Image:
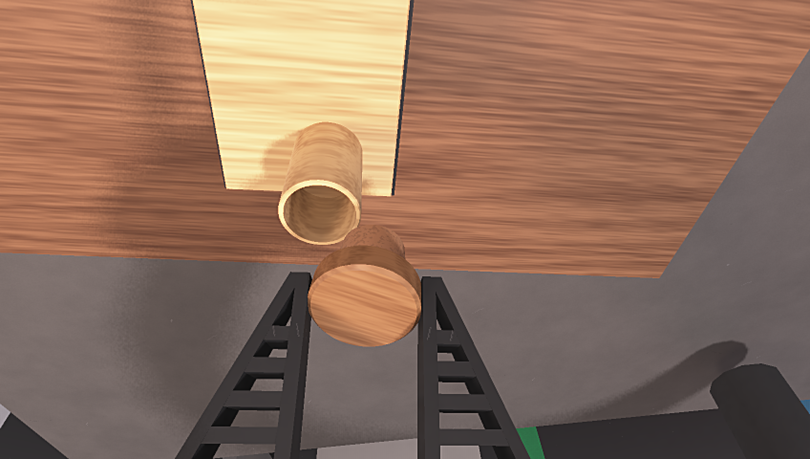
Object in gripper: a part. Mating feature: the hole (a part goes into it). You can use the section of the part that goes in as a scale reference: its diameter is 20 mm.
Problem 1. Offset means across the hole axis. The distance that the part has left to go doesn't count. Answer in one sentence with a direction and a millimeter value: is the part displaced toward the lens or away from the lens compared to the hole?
It is displaced 5 mm away from the lens.
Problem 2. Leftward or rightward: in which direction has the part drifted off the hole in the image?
Rightward
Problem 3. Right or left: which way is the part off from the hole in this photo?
It's off to the right.
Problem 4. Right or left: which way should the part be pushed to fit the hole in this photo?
It should be pushed to the left.
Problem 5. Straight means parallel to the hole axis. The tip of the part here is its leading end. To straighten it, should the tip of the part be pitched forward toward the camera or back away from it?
The tip should be pitched forward toward the camera.
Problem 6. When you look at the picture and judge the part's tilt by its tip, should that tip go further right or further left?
The tip should go further left.
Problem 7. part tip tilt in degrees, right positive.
6
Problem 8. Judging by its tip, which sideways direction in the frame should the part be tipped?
Left
